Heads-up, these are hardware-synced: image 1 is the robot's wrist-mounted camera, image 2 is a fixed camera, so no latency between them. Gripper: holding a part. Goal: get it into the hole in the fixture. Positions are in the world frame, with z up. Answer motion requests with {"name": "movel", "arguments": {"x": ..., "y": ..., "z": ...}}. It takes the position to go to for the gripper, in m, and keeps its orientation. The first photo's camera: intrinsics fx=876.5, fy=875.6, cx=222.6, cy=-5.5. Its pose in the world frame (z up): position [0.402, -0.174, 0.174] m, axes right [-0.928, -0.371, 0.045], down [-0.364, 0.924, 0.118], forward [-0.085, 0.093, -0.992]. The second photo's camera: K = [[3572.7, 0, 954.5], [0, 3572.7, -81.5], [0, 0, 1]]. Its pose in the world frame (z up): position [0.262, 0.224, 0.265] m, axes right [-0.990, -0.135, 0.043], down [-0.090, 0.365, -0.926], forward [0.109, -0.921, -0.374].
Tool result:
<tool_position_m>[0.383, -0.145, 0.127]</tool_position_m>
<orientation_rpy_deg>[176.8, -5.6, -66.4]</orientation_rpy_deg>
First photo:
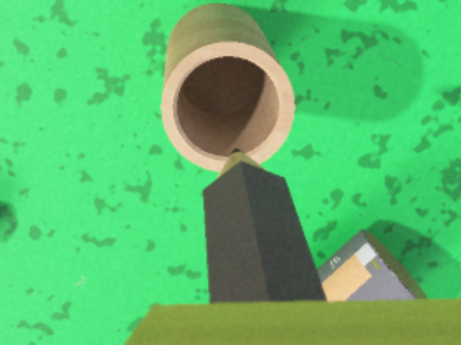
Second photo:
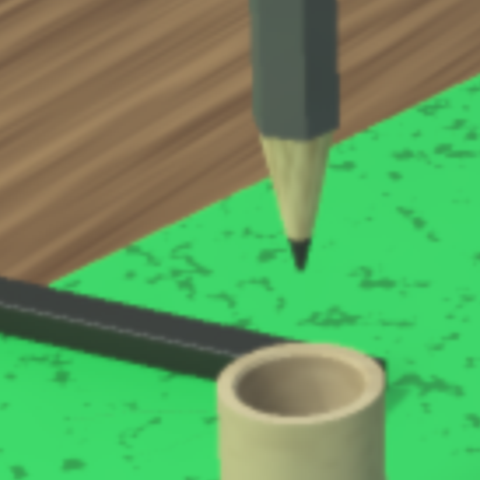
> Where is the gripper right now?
[0.383, -0.145, 0.127]
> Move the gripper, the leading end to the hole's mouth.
{"name": "movel", "arguments": {"x": 0.384, "y": -0.147, "z": 0.111}}
